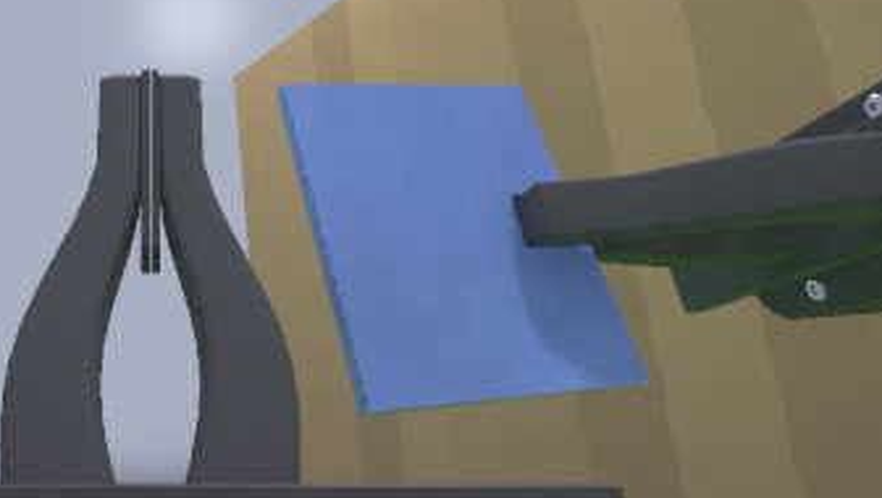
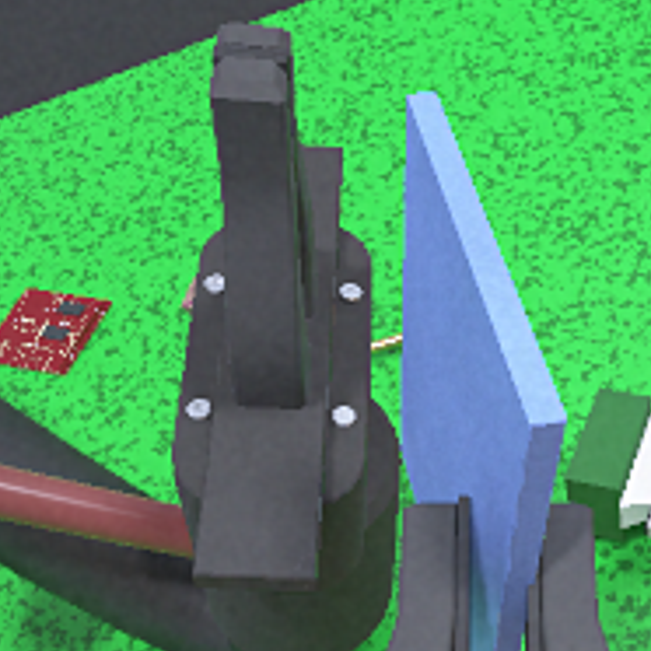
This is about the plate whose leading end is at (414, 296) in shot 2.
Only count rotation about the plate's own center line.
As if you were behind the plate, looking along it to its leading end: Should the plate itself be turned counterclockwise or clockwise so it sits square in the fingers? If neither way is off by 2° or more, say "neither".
Counterclockwise
